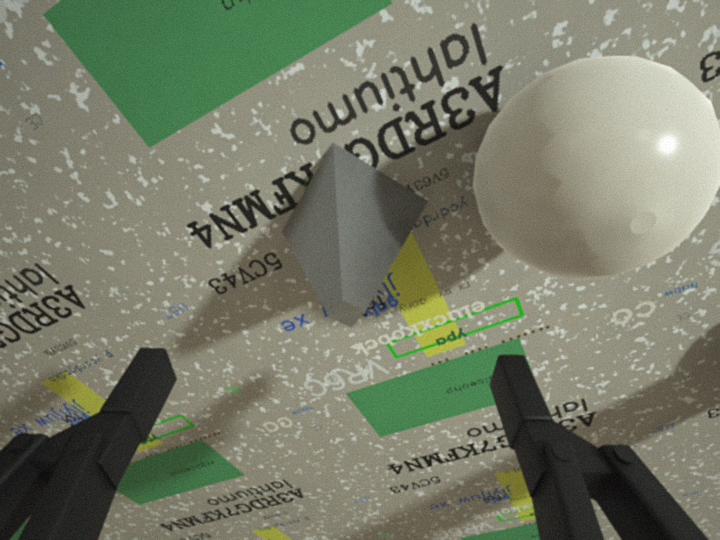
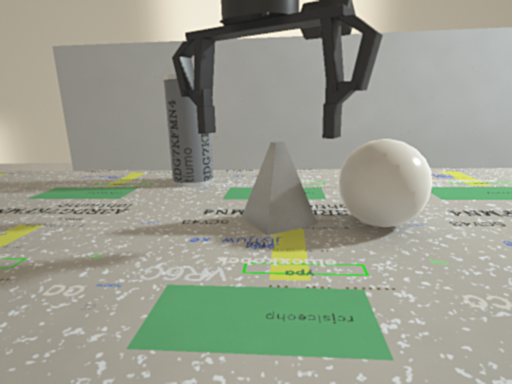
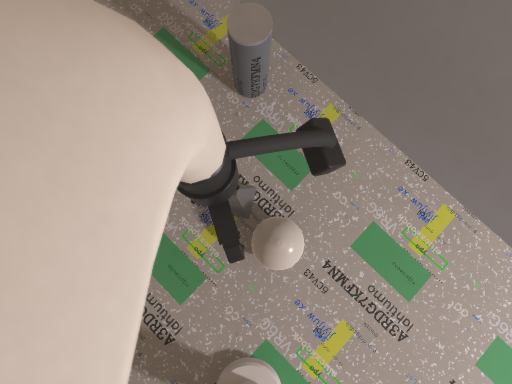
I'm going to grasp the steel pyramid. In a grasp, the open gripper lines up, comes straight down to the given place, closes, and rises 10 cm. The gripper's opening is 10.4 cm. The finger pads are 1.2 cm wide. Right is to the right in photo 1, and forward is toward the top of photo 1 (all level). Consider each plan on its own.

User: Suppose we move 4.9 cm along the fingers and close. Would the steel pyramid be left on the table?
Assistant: Yes.

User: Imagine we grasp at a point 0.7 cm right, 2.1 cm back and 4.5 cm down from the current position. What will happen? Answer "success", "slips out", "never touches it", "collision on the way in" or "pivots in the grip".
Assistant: never touches it

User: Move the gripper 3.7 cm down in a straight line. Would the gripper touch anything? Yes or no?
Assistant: No

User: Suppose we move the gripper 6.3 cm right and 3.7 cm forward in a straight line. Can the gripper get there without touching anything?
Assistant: Yes.
